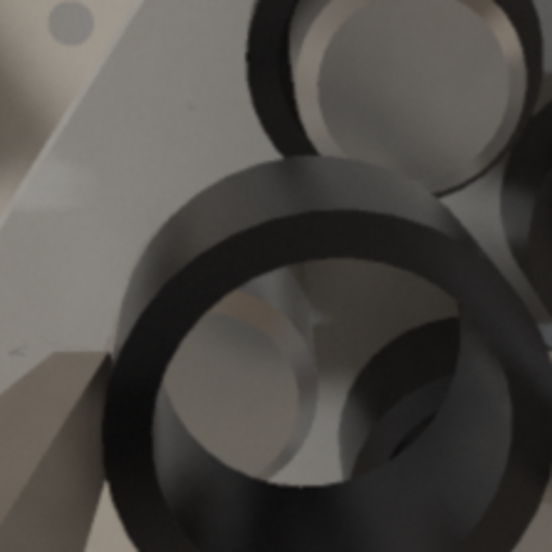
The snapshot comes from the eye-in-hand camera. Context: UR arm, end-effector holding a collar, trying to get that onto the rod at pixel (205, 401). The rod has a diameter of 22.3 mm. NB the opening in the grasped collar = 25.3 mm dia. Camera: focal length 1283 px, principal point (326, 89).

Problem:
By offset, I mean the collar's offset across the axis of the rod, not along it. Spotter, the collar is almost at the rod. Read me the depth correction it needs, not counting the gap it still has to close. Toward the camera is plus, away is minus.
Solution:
-13 mm
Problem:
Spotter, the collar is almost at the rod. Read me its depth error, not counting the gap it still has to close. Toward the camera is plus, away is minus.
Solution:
+13 mm
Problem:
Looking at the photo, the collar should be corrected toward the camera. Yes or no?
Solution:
No
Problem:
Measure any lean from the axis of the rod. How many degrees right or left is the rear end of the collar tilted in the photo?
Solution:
3° right.
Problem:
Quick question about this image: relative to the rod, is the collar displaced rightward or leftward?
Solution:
It's displaced rightward.
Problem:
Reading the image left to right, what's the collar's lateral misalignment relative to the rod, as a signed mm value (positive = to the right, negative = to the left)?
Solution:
+9 mm
